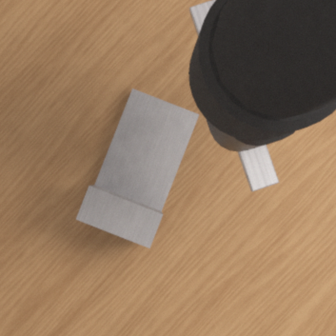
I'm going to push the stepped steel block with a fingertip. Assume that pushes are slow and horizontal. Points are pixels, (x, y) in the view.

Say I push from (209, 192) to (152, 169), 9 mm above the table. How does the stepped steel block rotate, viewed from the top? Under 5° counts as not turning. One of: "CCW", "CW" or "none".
CCW
